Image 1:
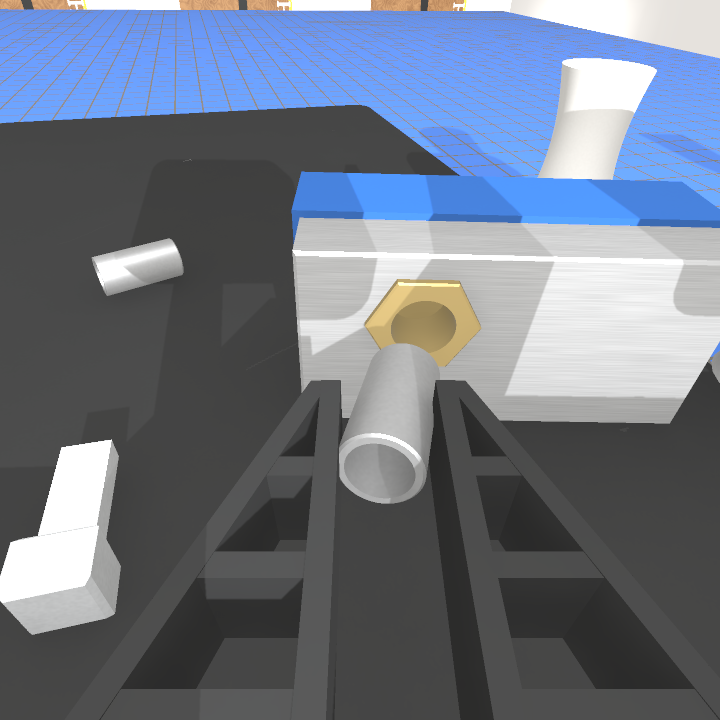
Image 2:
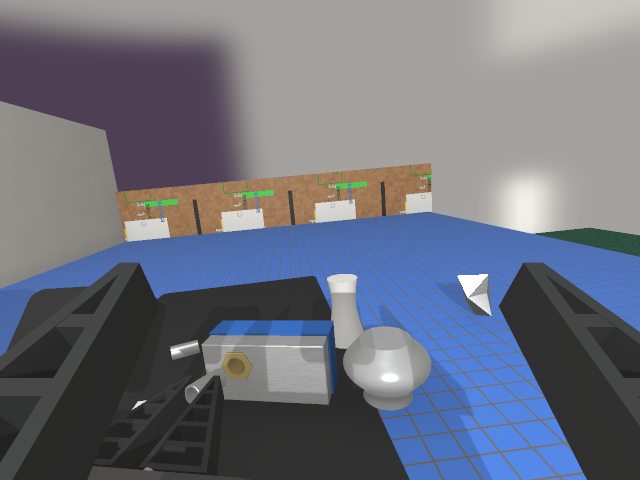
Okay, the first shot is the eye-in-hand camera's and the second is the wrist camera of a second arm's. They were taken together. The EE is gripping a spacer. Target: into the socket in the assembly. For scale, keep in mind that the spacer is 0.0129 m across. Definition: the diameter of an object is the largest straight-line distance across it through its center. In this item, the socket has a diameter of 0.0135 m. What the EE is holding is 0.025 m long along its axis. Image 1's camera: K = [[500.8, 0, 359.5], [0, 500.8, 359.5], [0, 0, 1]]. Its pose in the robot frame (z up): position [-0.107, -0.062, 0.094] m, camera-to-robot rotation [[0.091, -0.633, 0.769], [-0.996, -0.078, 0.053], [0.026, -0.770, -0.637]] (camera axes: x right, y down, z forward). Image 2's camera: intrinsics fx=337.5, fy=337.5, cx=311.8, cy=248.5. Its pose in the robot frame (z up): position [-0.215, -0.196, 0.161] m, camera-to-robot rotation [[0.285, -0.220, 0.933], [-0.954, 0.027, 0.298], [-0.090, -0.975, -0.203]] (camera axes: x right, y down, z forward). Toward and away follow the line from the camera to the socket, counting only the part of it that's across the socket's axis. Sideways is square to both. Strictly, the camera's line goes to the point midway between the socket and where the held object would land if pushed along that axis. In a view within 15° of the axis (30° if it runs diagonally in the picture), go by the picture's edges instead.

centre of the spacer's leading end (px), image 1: (403, 374)
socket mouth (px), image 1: (423, 328)
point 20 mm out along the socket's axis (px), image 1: (434, 395)
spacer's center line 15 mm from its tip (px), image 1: (390, 425)
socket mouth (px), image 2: (236, 366)
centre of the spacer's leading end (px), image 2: (219, 377)
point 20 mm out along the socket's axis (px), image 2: (223, 383)
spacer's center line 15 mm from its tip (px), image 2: (203, 387)
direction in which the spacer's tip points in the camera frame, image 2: [0.41, -0.09, 0.91]
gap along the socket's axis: 16 mm
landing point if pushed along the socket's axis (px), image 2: (229, 365)
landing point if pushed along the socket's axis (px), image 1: (398, 323)
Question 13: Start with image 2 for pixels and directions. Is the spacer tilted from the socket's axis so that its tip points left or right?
right
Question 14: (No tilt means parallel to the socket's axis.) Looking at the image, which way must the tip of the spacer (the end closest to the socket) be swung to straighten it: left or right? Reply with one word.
left
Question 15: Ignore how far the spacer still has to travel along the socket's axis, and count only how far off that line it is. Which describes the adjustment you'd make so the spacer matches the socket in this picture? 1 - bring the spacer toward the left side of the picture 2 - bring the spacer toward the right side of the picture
2
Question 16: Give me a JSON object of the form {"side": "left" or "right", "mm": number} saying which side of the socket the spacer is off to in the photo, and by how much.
{"side": "left", "mm": 5}
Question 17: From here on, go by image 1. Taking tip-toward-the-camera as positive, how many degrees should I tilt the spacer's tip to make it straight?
10 degrees
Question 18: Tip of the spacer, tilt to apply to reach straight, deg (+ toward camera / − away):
10°
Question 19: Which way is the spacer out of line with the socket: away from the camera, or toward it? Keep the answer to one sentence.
It is out of line toward the camera.
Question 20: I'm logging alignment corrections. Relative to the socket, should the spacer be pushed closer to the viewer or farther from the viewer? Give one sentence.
It should be pushed farther from the viewer.
